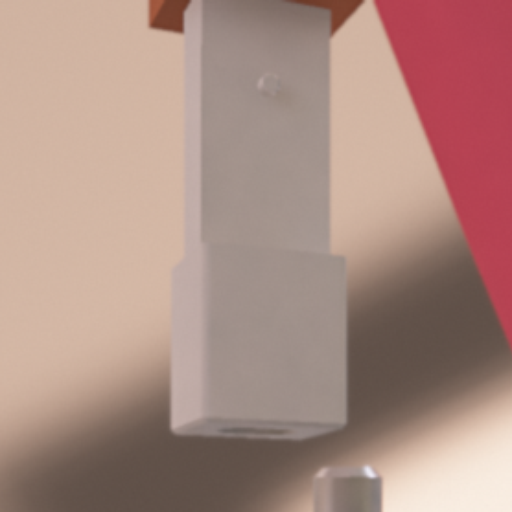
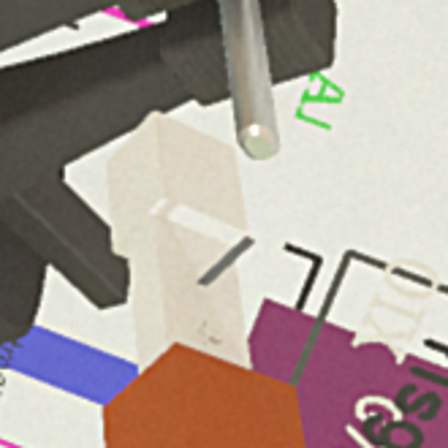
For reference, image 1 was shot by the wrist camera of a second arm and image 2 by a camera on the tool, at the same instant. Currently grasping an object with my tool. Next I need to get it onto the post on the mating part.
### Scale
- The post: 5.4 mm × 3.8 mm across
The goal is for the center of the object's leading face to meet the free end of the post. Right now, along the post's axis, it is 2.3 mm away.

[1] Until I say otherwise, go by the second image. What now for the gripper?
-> Turn the object 23° clockwise, as seen from its tail end. Move the object 9.1 mm right and 2.9 mm farther from the camera. Then push it straight on.
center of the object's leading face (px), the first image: (256,431)
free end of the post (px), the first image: (347,468)
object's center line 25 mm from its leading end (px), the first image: (257,81)
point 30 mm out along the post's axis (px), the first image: (346,77)
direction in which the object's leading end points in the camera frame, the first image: [0.00, 1.00, 0.00]
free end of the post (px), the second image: (259,148)
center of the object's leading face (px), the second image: (170,154)
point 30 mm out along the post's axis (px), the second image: (292,385)
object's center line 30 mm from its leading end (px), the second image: (198,396)
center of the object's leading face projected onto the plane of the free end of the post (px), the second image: (169,138)
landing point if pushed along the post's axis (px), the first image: (256,463)
